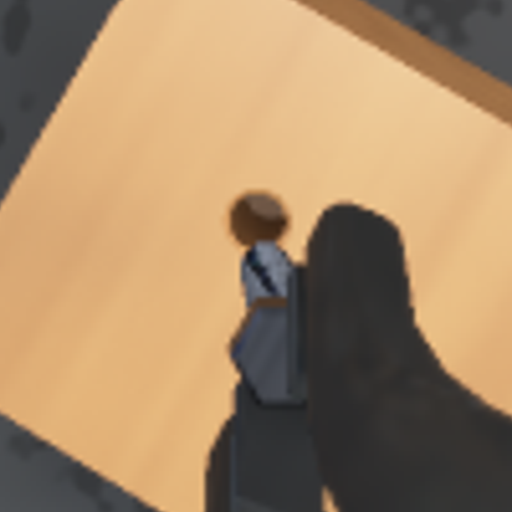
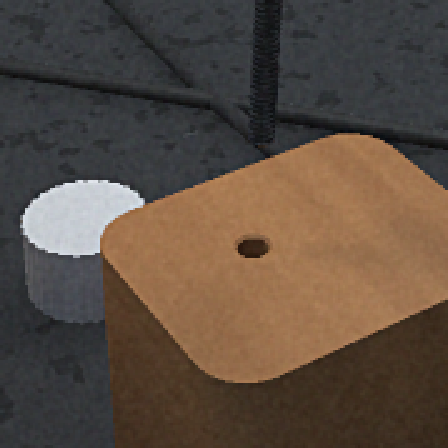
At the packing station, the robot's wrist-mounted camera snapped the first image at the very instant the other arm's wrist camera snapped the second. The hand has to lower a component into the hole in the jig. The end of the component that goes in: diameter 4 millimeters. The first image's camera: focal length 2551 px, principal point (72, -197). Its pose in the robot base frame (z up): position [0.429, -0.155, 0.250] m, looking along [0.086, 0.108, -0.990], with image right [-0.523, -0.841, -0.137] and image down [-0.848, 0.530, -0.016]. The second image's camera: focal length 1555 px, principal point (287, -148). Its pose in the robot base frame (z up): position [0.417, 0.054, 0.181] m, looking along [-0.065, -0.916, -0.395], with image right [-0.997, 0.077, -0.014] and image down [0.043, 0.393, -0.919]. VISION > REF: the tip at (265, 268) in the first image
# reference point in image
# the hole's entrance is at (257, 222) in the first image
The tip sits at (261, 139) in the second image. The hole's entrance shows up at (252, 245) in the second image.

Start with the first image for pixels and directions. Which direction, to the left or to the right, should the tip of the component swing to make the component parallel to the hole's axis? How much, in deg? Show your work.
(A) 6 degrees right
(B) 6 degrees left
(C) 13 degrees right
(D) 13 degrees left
Tip at (265, 268)
20 mm back along its center line: (278, 323)
If it were straight, that would be at (247, 317)
The difference has a component of 31.6 px to the right
At about 15.0 px/mm, that's 31.6 / 15.0 = 2.1 mm
Its back end leans asin(2.1 / 20) = 6° that way, so its tip points to the left
Final answer: A
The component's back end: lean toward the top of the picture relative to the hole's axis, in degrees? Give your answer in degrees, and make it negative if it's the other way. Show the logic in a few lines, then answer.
Tip at (265, 268)
20 mm back along its center line: (278, 323)
If it were straight, that would be at (247, 317)
The difference has a component of 5.8 px toward the bottom of the picture
At about 15.03 px/mm, that's 5.8 / 15.03 = 0.4 mm
Its back end leans asin(0.4 / 20) = 1° that way, so its tip points toward the top of the picture
Final answer: -1
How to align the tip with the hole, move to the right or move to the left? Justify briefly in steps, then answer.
Tip at (265, 268), hole at (257, 222)
Gap along the axis ≈ 17.0 mm
Pushed straight in, it lands at (279, 233)
Its miss has a component of 21.6 px to the right
Scale that way ≈ 12.33 px/mm
Offset = 21.6 / 12.33 = 1.8 mm
Final answer: Left
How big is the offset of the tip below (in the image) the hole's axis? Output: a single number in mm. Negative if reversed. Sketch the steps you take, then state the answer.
Tip at (265, 268), hole at (257, 222)
Gap along the axis ≈ 17.0 mm
Pushed straight in, it lands at (279, 233)
Its miss has a component of 10.4 px toward the bottom of the picture
Scale that way ≈ 12.35 px/mm
Offset = 10.4 / 12.35 = 0.8 mm
Final answer: 0.8
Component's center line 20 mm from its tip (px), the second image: (268, 8)
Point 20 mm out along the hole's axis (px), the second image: (249, 126)
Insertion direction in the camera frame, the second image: [0.01, 0.92, 0.39]
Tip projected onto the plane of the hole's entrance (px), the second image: (263, 240)
